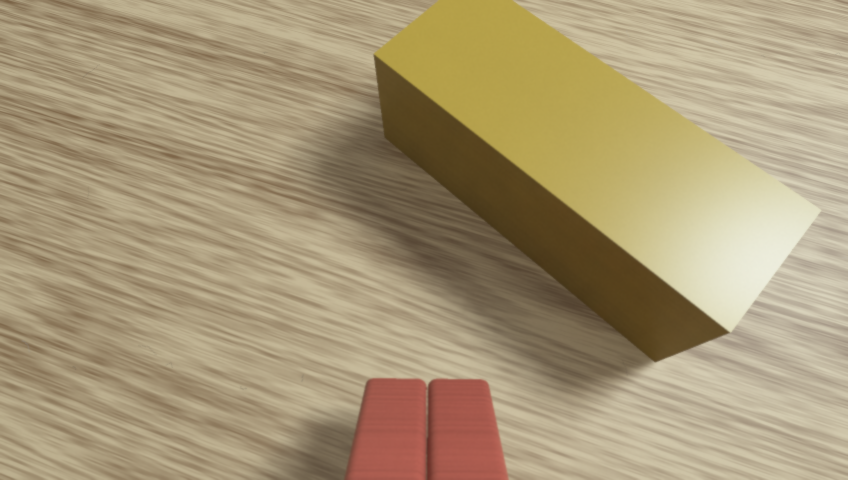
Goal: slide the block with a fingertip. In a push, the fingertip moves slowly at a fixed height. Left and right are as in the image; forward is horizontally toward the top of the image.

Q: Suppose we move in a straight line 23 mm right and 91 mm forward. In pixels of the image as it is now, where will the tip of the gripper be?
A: [504, 91]

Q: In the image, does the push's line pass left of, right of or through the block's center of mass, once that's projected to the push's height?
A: Left of it

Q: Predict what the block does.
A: It slides, and turns clockwise by about 40° (seen from above).

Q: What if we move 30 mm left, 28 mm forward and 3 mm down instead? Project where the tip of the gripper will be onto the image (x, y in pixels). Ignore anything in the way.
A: [311, 299]

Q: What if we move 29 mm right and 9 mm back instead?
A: [553, 452]

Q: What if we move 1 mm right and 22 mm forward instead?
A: [432, 319]
